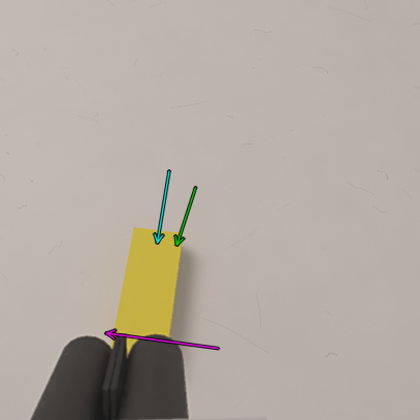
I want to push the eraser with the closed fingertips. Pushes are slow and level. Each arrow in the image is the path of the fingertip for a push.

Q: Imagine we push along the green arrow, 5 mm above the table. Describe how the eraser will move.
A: It slides along with almost no turn.
